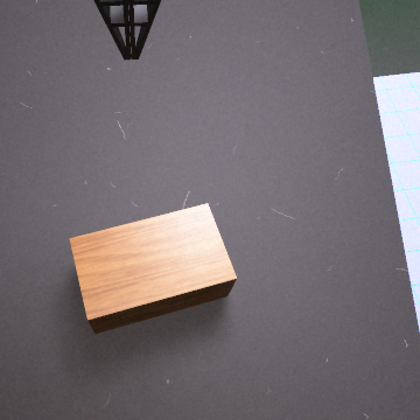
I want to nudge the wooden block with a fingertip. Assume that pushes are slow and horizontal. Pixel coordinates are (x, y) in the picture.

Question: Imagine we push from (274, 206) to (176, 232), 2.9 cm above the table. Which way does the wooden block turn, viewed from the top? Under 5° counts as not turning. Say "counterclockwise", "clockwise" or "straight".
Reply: counterclockwise
